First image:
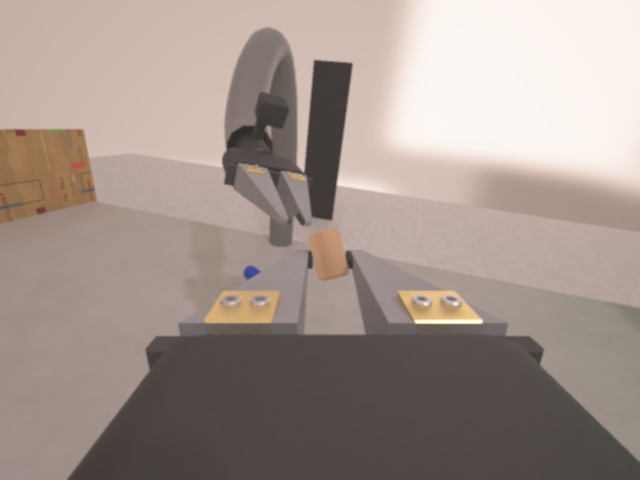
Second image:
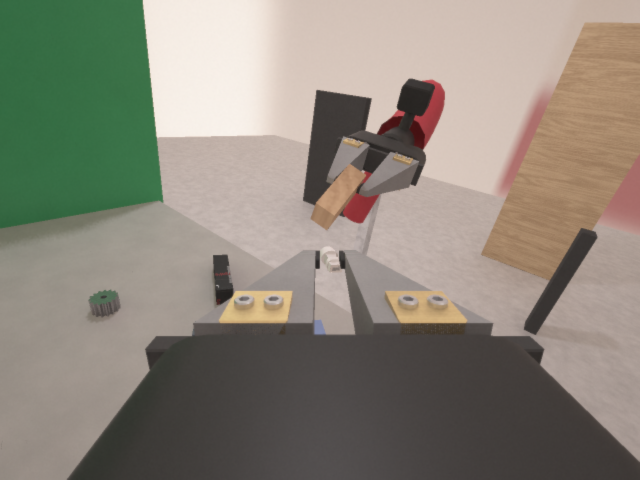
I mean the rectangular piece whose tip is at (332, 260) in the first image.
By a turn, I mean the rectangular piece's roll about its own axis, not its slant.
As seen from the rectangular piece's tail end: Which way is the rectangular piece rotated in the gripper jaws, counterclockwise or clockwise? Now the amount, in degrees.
counterclockwise, 14 degrees
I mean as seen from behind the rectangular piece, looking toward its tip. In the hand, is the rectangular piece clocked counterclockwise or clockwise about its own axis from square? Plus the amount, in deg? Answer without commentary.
counterclockwise, 14 degrees
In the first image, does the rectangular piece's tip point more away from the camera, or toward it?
away
